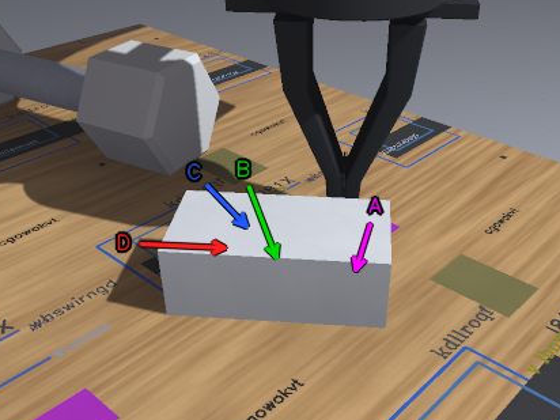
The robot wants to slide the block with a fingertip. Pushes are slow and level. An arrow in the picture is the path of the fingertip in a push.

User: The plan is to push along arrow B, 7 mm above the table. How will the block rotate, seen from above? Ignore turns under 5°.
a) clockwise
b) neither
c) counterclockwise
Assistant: b
